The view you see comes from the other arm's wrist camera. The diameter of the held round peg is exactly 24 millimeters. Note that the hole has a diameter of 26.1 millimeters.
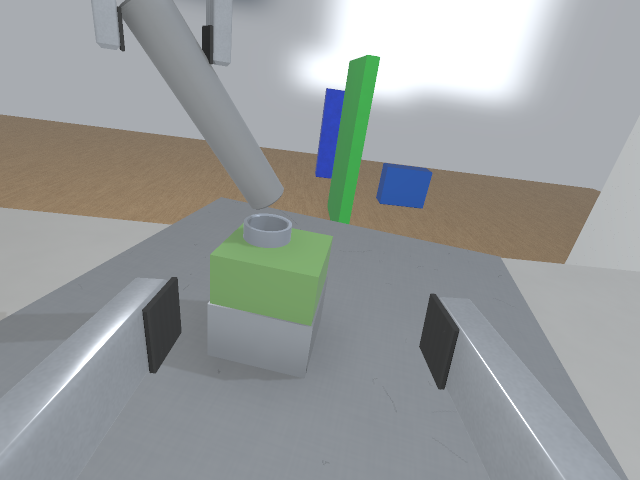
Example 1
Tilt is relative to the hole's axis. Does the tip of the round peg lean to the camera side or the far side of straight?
It leans to the far side, by 9.5°.
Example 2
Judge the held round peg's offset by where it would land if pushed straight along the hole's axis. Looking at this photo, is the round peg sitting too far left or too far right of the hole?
It's sitting too far left.
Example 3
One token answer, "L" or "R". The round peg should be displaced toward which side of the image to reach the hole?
R
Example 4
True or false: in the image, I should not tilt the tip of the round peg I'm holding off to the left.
False
